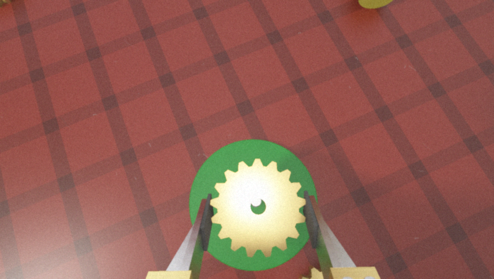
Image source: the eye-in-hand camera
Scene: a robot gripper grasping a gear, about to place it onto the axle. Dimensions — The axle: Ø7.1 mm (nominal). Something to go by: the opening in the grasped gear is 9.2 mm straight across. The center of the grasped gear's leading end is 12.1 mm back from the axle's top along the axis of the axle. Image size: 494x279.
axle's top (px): (255, 201)
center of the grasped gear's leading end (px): (257, 206)
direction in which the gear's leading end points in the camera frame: [0.00, 0.22, 0.98]
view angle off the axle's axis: 2 degrees
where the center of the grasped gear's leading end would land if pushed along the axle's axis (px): (257, 206)
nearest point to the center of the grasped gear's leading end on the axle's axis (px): (256, 200)
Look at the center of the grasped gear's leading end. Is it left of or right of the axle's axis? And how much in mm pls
right, 0.8 mm
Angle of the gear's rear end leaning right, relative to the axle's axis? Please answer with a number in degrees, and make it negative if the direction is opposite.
+1
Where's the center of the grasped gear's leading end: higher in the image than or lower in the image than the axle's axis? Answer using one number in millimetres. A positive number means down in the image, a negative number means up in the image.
+3.5
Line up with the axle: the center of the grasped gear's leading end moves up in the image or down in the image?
up
